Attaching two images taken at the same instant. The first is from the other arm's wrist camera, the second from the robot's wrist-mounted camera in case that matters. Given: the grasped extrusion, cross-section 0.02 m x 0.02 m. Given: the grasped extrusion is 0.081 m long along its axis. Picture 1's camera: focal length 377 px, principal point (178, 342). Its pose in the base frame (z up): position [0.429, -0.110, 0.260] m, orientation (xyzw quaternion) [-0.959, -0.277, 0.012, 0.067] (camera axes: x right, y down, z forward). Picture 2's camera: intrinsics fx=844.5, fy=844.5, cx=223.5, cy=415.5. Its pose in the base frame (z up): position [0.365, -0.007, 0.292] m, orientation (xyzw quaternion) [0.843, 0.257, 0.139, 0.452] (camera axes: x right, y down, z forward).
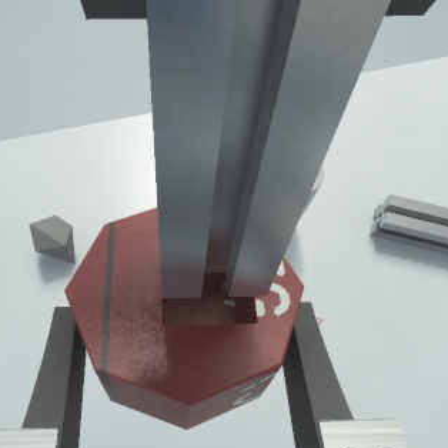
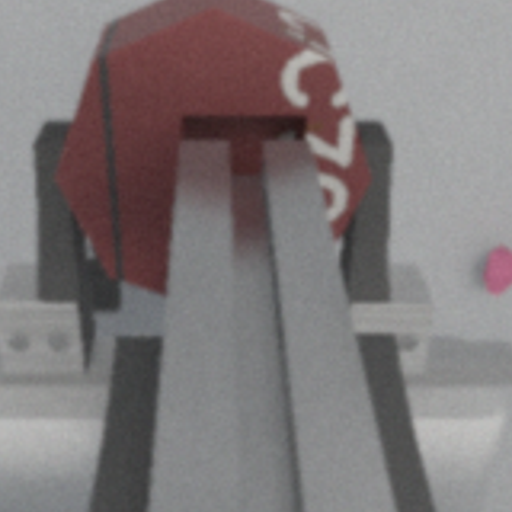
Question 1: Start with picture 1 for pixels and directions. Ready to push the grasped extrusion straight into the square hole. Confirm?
Yes. It's lined up and straight, so slide it straight in.

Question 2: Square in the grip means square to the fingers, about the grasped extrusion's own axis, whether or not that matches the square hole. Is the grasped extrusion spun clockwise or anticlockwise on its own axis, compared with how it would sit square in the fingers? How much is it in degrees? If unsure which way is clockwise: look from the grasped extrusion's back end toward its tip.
1° clockwise
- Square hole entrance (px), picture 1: (207, 284)
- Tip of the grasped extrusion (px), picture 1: (211, 254)
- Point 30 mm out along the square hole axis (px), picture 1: (222, 174)
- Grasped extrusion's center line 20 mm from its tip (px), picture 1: (222, 171)
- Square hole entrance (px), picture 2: (242, 175)
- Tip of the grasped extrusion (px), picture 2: (244, 202)
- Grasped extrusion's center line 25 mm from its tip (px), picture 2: (249, 280)
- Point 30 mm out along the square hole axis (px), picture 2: (248, 261)
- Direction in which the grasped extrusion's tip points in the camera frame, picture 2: [-0.01, -0.63, 0.78]
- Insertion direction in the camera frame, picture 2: [-0.01, -0.63, 0.78]
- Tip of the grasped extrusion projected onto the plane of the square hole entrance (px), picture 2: (242, 175)
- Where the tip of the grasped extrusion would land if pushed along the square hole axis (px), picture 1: (207, 283)
